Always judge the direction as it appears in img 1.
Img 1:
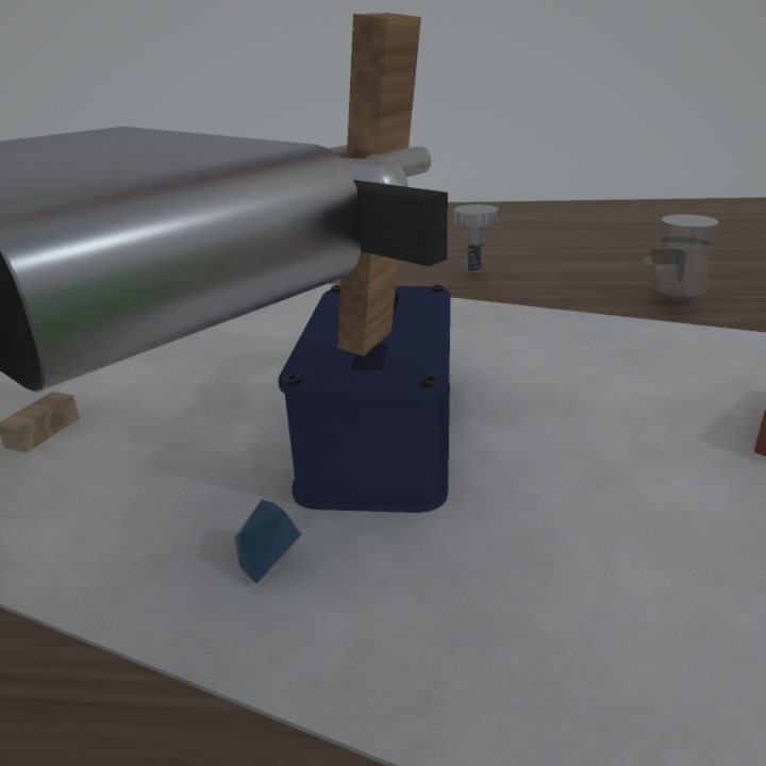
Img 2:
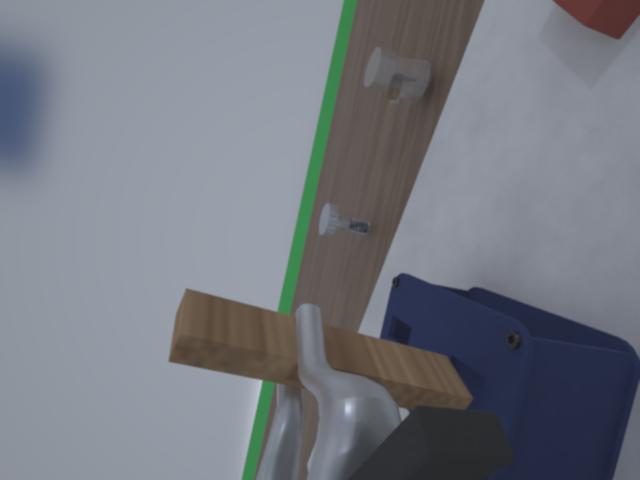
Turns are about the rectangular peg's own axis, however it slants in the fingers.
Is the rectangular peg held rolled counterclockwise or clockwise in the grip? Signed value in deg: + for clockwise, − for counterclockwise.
-15
